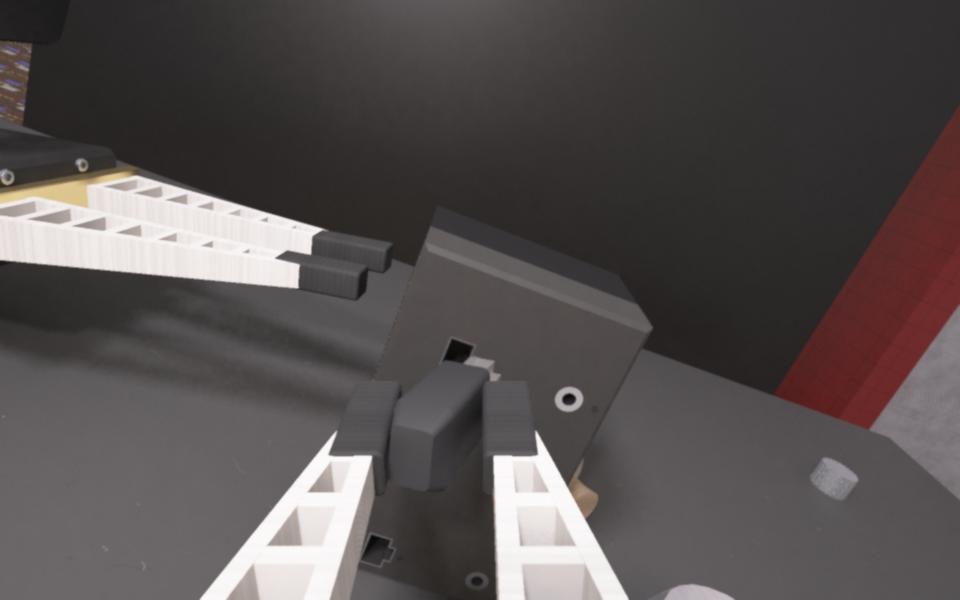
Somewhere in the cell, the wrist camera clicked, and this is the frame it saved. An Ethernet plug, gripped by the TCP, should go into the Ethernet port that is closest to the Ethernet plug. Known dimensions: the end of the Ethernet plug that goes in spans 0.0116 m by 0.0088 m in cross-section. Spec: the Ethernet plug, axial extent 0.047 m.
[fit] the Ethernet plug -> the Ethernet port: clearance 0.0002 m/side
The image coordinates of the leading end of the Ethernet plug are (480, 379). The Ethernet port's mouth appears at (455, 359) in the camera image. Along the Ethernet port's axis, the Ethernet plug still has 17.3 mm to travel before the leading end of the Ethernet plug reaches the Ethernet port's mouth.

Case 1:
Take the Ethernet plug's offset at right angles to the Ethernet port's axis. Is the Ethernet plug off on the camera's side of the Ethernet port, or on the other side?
the camera's side
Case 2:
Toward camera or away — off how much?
3.2 mm toward the camera.
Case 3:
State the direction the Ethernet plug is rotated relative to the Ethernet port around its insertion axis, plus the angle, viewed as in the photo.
counterclockwise, 16.8°
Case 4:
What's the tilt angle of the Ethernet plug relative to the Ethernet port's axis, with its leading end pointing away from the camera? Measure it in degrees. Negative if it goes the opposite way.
8.0
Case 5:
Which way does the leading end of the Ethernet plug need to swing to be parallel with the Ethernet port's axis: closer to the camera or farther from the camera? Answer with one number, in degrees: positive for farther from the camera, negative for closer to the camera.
-8.0
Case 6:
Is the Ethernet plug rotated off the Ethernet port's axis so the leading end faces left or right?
right
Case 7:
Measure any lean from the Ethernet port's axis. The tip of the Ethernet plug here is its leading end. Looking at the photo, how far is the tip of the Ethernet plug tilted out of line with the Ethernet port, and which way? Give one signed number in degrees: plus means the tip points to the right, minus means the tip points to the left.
16.9°
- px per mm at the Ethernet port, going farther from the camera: 3.1
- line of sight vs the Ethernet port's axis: 26.5°
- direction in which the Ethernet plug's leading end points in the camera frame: [0.29, -0.20, 0.94]
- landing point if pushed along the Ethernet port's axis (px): (480, 350)
